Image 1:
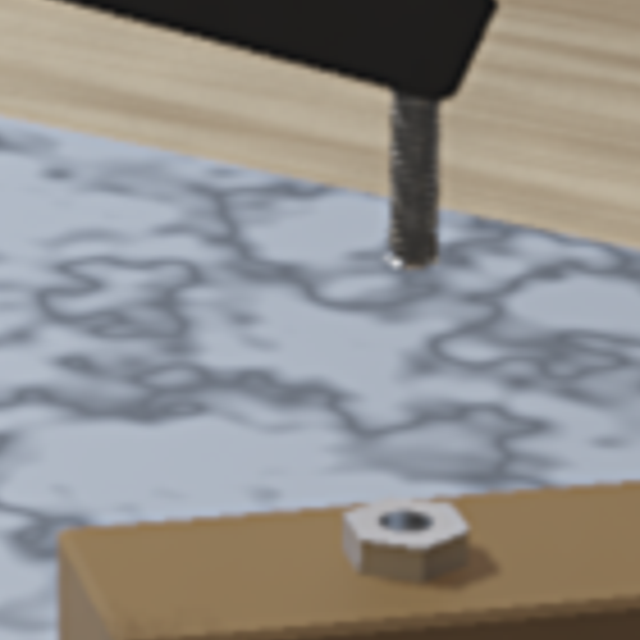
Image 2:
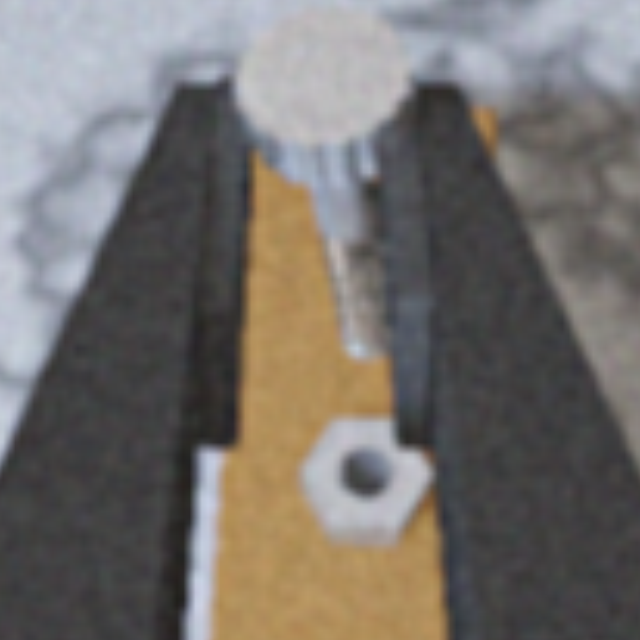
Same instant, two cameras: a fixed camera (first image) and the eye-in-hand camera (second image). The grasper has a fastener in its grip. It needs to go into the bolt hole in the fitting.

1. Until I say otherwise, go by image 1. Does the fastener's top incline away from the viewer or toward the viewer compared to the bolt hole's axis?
Away
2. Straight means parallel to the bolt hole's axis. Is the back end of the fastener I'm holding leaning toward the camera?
No.
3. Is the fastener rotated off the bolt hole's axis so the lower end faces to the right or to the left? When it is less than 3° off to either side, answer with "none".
none
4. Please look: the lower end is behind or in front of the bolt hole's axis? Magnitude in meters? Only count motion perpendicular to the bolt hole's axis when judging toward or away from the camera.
0.000 m
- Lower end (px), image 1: [413, 263]
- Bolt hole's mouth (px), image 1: [406, 521]
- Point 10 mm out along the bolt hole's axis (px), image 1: [408, 421]
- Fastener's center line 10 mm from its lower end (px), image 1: [414, 155]
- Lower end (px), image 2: [372, 334]
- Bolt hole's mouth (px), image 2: [366, 472]
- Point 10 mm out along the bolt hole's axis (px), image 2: [368, 422]
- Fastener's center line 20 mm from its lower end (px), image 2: [345, 192]
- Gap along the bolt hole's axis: 0.025 m
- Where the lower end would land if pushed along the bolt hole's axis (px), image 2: [365, 471]
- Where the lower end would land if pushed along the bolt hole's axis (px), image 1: [407, 521]
